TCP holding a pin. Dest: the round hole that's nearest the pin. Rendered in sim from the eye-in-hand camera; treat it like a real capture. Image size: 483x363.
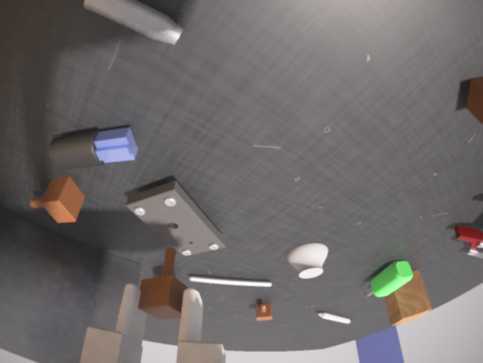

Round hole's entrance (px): (172, 226)
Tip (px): (171, 249)
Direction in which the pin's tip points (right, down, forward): [-0.05, -0.69, 0.73]
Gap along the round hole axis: 12.6 mm
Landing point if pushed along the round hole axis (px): (173, 228)

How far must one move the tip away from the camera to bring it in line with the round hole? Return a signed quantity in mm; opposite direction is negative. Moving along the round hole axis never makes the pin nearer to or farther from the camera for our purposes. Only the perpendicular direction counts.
-2.3

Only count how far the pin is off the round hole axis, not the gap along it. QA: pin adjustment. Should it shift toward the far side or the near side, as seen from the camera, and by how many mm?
Near side, 2.3 mm

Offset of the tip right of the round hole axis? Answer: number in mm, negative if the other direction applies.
0.6

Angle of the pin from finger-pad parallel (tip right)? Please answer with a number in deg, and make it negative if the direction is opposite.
-3

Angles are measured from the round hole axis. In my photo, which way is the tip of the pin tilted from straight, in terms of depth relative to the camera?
Away from the camera

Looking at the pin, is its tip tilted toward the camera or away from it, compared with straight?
away
